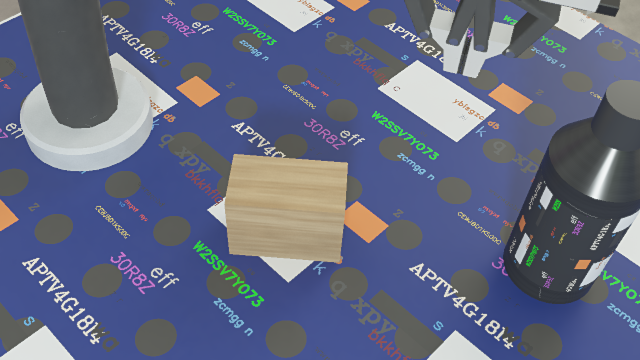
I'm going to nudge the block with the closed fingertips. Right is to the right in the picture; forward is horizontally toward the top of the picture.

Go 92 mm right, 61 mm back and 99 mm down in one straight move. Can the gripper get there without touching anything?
No.
